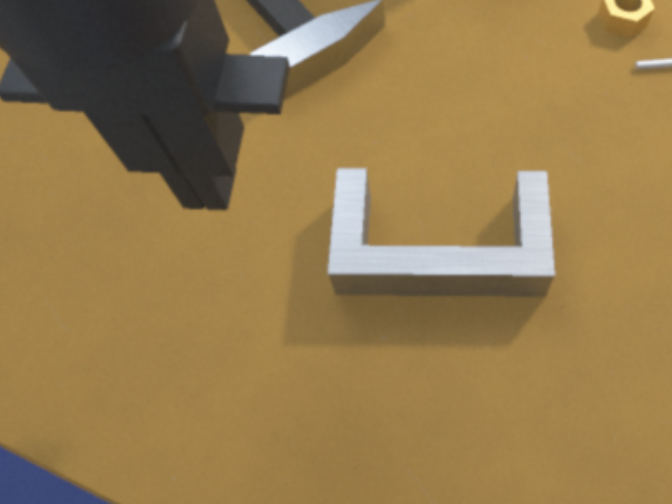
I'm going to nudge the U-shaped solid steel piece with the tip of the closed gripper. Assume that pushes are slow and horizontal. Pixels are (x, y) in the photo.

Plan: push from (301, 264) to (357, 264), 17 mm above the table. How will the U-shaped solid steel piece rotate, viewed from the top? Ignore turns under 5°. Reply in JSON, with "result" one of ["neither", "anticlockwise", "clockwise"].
{"result": "neither"}
